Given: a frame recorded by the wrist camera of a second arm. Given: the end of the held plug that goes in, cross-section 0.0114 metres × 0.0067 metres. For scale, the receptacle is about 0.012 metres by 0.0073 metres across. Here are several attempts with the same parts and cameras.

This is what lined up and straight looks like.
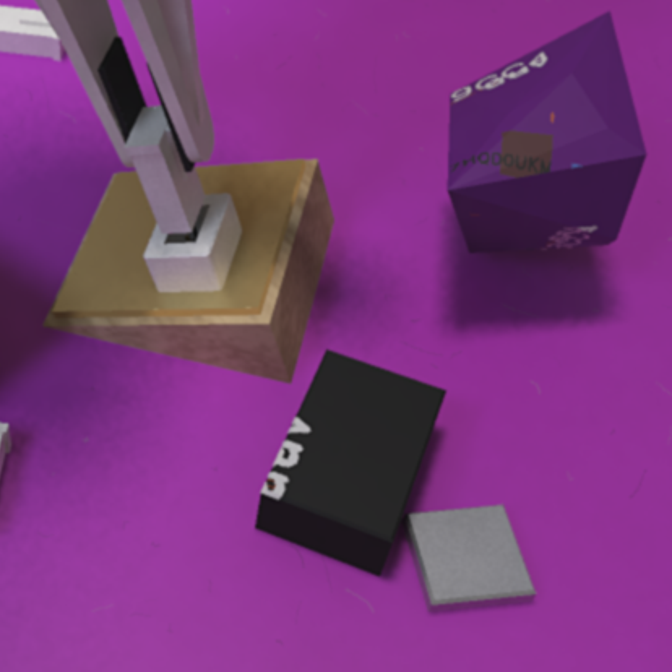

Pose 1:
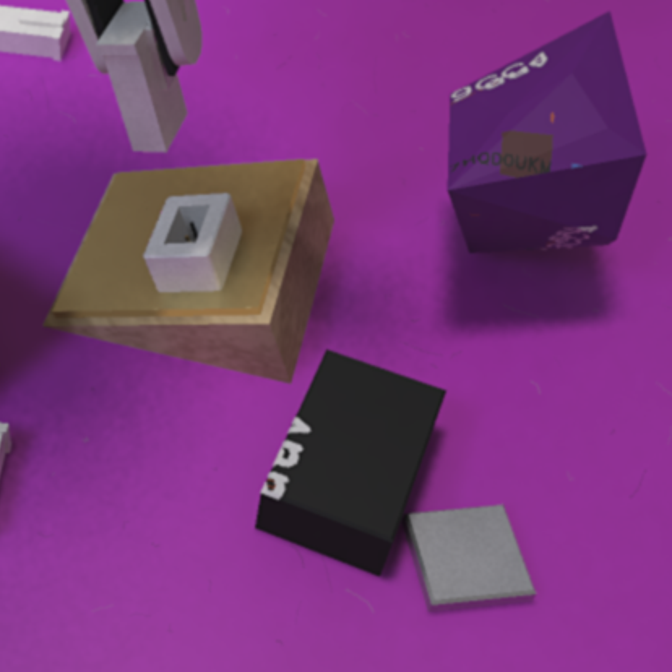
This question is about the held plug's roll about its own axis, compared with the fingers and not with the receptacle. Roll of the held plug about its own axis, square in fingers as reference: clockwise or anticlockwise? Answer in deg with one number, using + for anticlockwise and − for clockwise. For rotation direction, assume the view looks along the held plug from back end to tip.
-5

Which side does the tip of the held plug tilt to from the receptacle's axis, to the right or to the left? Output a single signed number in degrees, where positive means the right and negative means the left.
-3

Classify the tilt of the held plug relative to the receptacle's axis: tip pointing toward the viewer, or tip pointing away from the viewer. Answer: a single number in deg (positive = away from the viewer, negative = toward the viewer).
2
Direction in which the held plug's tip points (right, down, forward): [0.23, 0.66, 0.72]

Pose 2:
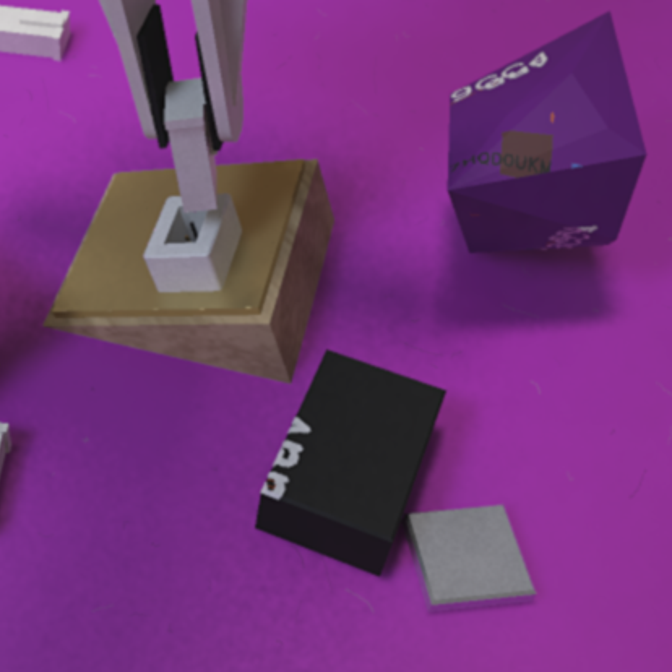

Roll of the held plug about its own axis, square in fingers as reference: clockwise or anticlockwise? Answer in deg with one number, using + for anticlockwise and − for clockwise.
14

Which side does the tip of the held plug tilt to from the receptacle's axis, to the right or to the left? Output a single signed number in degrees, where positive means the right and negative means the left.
-7

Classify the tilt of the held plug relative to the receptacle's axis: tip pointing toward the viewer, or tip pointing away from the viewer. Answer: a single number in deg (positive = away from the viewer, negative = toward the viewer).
3
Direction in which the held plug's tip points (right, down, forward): [0.16, 0.66, 0.73]

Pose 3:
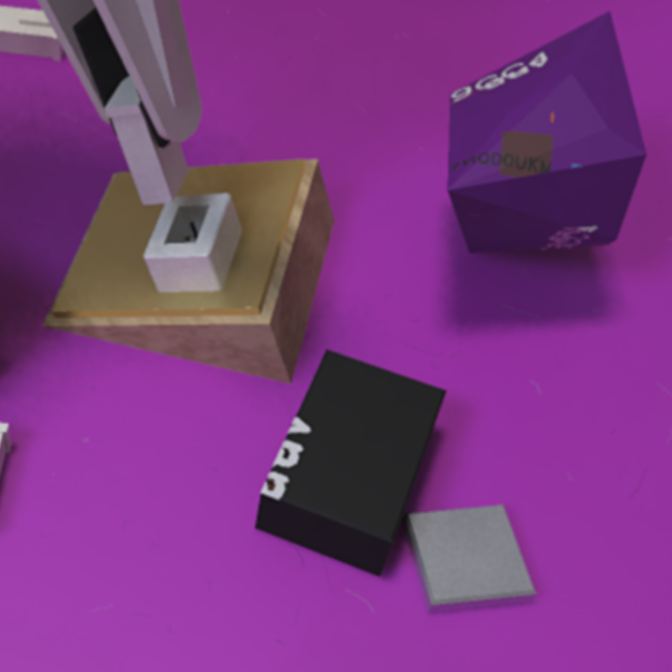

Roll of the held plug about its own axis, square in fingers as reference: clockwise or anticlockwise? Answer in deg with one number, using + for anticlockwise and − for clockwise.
25

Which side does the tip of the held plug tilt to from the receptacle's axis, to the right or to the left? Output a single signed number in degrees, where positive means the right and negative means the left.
-1

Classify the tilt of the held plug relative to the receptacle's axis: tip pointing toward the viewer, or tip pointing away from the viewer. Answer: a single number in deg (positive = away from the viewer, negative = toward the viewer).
-6
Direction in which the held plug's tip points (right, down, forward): [0.29, 0.73, 0.61]

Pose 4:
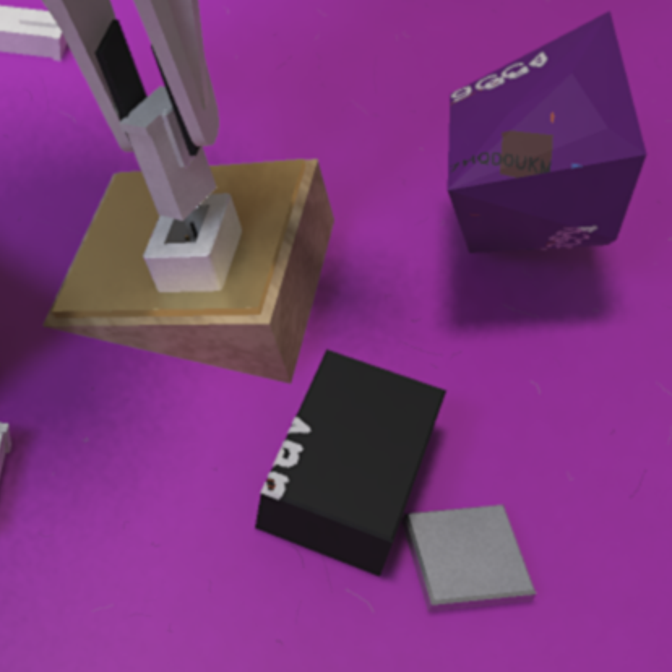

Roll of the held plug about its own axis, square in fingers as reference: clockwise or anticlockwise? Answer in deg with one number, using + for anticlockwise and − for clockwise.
-23

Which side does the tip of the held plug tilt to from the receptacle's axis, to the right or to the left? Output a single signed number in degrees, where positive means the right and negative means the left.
0

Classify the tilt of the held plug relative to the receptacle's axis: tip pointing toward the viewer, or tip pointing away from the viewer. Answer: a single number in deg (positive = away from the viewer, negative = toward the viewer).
-3
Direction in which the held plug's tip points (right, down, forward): [0.31, 0.70, 0.64]

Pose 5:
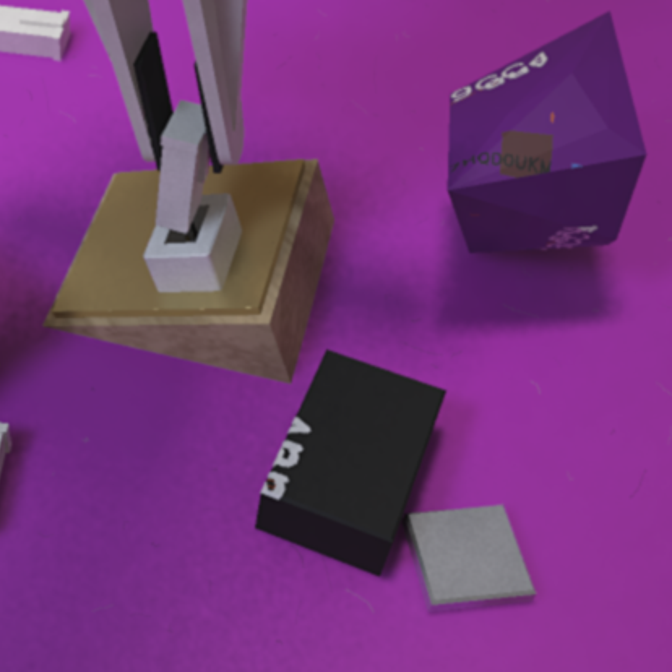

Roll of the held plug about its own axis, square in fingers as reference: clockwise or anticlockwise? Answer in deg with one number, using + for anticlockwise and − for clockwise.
0

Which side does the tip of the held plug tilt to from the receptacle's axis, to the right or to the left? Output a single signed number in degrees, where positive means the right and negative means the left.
-21

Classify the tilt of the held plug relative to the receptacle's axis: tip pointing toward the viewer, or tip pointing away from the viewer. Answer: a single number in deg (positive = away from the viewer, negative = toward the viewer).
7
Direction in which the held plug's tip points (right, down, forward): [-0.08, 0.67, 0.74]
